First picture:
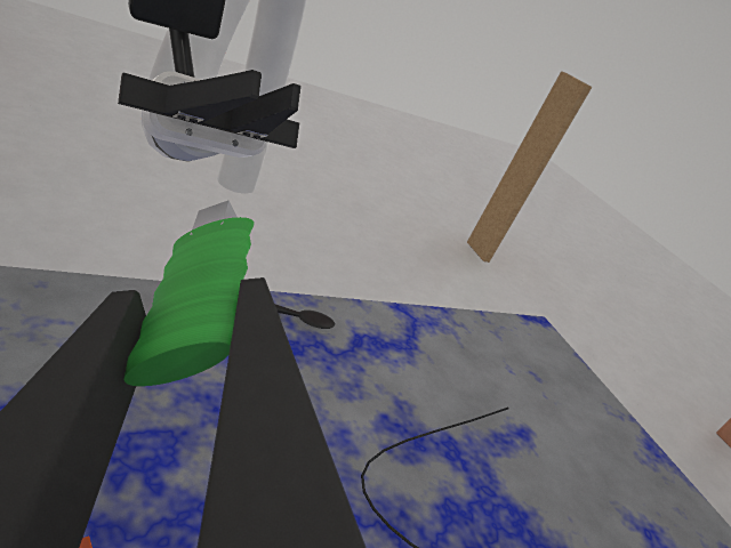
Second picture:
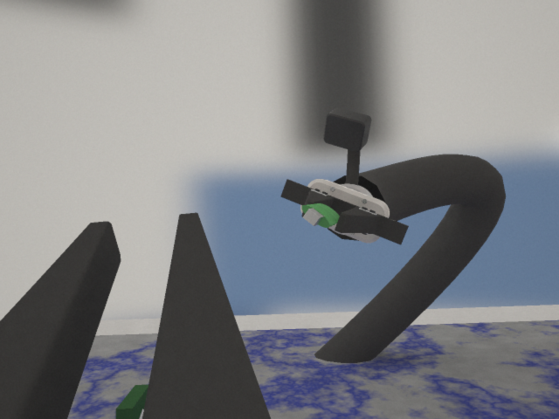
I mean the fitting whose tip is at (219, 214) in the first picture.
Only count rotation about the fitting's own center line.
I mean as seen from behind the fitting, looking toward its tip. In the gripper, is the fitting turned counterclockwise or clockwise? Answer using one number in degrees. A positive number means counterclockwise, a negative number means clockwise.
15.3

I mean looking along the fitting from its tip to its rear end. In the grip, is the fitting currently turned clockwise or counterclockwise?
clockwise

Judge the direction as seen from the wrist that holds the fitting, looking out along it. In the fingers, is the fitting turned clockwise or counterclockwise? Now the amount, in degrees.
counterclockwise, 15.3°
